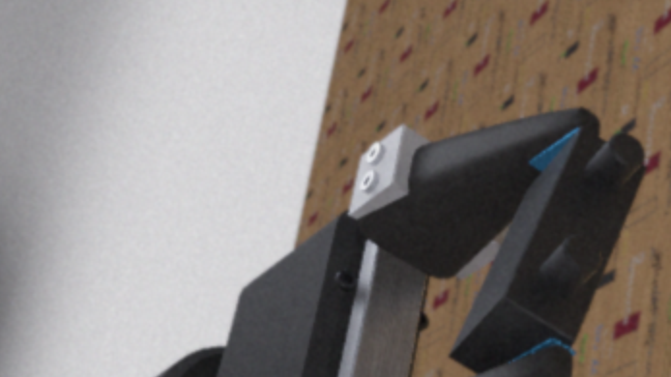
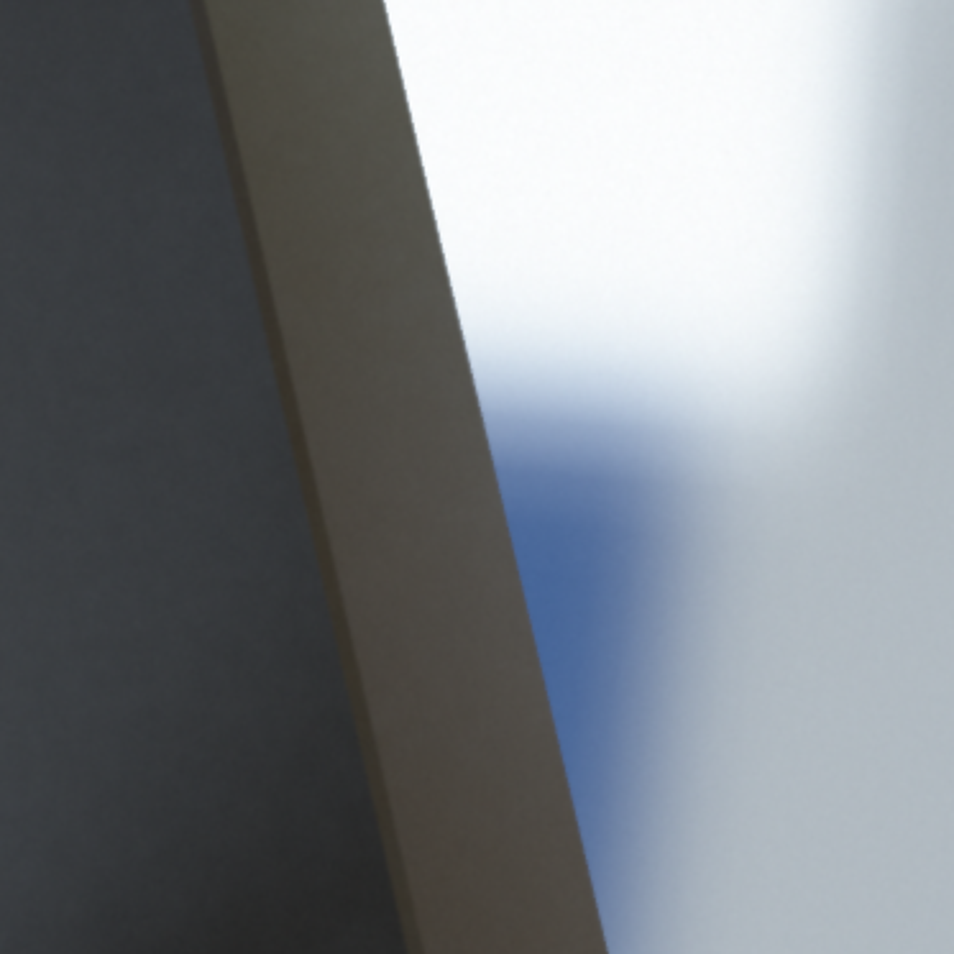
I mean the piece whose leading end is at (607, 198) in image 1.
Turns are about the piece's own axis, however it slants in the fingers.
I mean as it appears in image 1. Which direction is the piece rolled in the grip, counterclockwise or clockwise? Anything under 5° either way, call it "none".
Clockwise

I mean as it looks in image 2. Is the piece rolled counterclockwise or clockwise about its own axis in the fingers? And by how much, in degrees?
Counterclockwise, 14°

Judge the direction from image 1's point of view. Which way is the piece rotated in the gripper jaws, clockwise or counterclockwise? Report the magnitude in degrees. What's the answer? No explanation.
Clockwise, 14°
